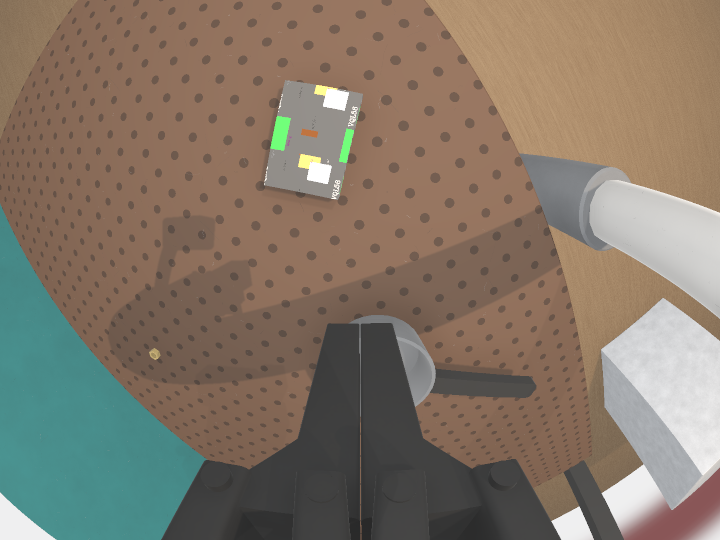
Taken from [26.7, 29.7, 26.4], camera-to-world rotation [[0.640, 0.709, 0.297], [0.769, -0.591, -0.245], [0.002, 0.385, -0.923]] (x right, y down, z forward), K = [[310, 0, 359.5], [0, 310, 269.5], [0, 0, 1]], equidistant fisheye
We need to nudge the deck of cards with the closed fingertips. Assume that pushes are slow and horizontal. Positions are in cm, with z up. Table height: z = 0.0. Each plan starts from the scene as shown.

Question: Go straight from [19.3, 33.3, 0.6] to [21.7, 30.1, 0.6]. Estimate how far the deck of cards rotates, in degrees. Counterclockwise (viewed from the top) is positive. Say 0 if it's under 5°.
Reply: 0

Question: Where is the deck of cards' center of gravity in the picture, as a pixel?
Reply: [312, 139]

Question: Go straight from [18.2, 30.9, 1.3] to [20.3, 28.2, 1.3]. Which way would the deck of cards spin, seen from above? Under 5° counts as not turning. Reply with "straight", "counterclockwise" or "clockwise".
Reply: counterclockwise

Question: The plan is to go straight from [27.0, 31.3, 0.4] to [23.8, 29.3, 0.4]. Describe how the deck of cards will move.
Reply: It slides, and turns counterclockwise by about 20° (seen from above).

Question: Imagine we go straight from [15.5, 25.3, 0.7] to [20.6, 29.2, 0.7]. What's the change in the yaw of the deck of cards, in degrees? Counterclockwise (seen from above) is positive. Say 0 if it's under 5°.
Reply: -25
